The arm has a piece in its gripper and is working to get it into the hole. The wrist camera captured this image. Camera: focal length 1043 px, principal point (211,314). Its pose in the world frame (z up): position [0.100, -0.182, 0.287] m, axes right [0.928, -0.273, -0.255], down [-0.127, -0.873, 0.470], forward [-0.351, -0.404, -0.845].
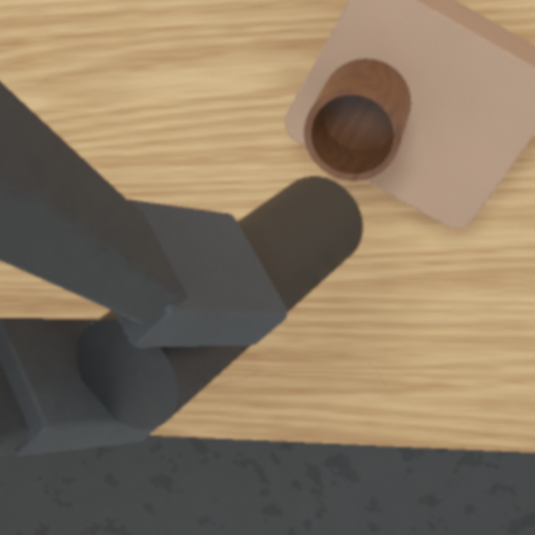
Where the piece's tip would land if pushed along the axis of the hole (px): (354,137)
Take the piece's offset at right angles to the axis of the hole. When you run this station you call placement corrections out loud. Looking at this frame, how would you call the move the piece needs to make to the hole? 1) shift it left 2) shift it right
1
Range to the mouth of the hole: 25.5 cm
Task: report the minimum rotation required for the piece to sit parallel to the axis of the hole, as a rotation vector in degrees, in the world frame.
[5, 16, 0]
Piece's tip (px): (319,220)
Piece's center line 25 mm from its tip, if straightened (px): (296,276)
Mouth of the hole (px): (351,135)
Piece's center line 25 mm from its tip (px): (259,268)
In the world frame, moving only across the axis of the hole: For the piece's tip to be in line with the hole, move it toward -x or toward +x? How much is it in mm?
0.6 mm -x
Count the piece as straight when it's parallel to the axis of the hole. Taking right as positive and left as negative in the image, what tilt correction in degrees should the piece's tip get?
-15°
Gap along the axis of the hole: 50.1 mm
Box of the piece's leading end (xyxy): [278, 175, 362, 264]
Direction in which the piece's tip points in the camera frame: [0.51, -0.41, 0.75]
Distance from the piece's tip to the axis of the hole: 1.0 mm
